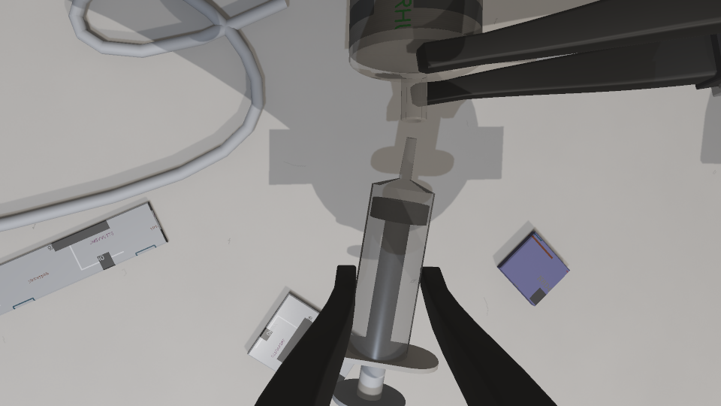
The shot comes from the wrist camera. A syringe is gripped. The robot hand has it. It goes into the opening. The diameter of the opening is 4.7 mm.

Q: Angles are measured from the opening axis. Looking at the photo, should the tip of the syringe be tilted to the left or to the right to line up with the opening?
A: To the left.

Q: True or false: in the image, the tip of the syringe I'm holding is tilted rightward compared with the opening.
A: True

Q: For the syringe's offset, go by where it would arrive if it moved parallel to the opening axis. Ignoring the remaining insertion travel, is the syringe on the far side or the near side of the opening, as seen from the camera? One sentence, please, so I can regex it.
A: It is on the far side.

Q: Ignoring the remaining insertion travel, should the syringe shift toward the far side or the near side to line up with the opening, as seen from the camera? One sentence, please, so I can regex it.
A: It should shift toward the near side.

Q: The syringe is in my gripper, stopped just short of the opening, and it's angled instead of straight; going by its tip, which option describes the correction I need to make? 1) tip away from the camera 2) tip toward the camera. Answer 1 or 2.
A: 1
